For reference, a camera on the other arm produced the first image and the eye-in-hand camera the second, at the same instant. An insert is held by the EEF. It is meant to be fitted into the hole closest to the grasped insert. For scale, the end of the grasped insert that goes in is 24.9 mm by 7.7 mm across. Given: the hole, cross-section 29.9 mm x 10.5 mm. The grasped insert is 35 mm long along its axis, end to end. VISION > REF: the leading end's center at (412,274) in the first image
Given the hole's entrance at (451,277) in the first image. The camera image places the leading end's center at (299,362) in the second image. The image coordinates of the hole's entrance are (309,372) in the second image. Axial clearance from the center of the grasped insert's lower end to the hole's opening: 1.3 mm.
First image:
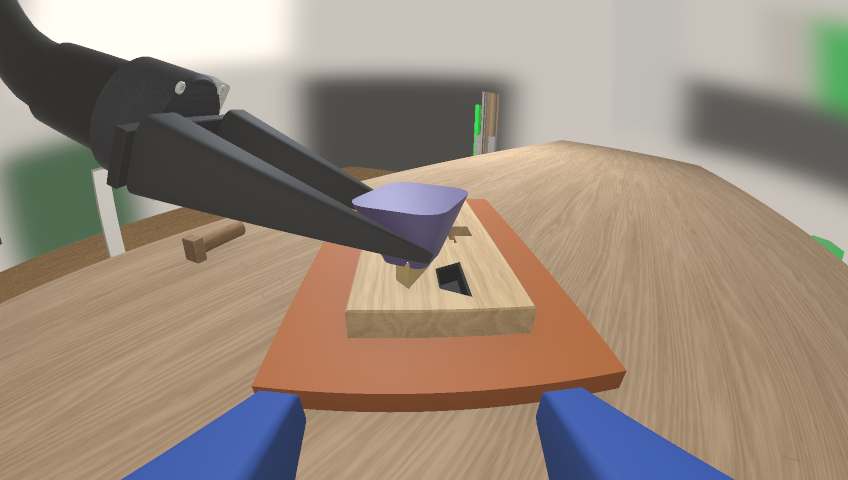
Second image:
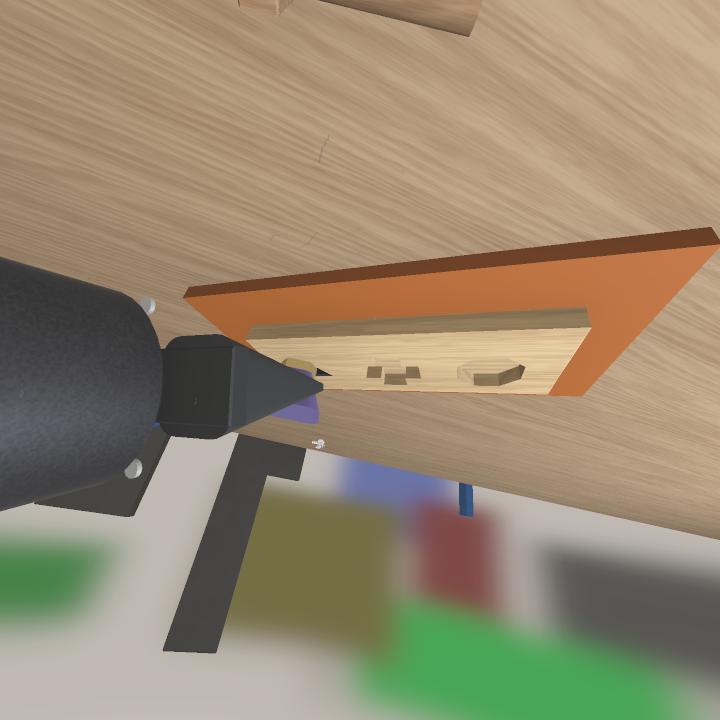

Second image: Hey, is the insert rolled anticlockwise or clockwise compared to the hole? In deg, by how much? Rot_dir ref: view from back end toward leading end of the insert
clockwise, 26 degrees

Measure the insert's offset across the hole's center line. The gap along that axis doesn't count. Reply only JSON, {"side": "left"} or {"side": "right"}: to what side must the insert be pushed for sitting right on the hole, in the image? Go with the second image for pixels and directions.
{"side": "right"}

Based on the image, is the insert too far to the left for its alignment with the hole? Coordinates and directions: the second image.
Yes

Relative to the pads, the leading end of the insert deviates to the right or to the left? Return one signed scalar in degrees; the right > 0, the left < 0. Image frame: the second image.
2

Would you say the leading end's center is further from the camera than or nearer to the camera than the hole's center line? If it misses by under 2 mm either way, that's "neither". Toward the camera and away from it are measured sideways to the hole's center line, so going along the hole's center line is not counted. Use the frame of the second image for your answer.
nearer

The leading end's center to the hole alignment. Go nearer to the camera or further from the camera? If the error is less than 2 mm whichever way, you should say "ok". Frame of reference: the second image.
further
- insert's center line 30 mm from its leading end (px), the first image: (412,208)
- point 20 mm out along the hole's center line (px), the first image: (454,235)
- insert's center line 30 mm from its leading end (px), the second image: (287,403)
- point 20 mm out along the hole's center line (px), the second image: (303,397)
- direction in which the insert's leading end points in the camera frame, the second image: [0.17, -0.87, 0.47]
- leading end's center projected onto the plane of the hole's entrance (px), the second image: (300,360)
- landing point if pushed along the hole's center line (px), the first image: (412,277)
